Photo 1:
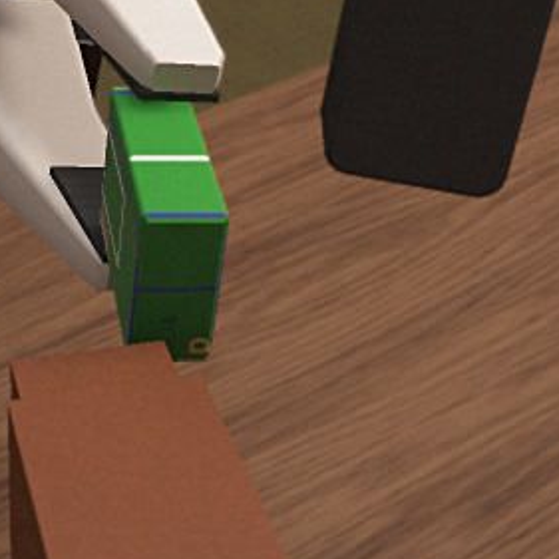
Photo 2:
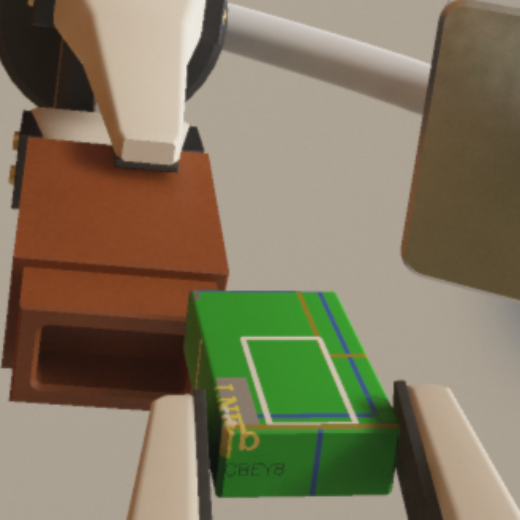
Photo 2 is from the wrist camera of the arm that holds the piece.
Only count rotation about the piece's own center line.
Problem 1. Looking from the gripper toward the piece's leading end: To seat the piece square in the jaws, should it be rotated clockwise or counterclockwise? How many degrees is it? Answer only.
counterclockwise, 8°
